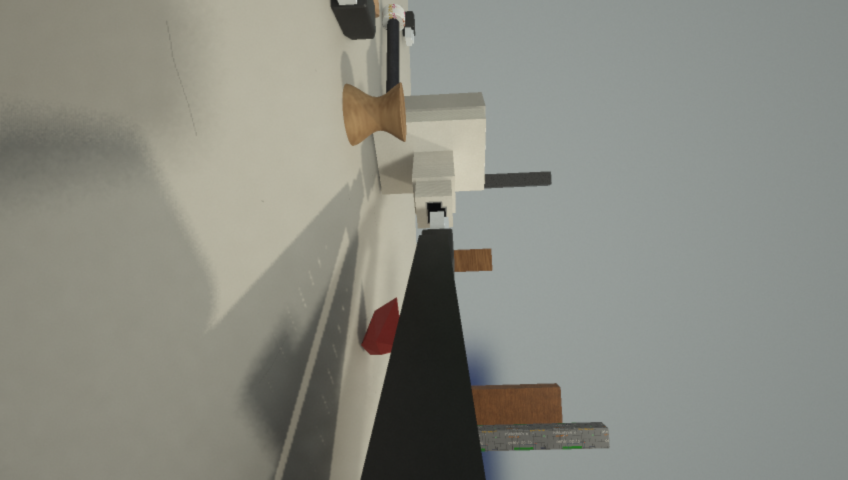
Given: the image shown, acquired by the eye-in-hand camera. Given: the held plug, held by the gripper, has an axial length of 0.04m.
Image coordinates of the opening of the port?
(434, 212)
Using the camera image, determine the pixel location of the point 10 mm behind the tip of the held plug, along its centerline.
(437, 233)
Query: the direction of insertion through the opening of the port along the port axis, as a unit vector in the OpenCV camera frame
[0.00, -0.62, 0.79]
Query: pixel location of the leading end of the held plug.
(437, 221)
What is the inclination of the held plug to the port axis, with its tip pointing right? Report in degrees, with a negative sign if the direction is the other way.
0
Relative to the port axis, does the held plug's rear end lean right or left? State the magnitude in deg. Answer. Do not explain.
0°
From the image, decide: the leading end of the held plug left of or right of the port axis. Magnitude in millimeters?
1.5 mm right
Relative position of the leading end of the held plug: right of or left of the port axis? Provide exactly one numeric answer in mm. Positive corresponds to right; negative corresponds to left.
1.5
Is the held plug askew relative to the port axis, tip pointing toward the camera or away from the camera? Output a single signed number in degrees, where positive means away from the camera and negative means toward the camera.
0
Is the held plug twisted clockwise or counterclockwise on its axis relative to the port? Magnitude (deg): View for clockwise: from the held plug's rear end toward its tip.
0°
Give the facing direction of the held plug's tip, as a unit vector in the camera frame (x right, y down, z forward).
[0.00, -0.61, 0.79]
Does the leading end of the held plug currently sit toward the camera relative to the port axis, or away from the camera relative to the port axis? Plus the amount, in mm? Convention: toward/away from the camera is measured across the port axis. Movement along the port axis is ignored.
0.1 mm toward
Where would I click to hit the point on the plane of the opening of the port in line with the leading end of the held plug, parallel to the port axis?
(437, 212)
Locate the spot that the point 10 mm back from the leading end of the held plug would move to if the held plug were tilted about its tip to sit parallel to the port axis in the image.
(437, 233)
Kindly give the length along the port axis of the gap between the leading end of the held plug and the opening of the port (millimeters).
7.7
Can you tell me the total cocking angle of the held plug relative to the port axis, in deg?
0
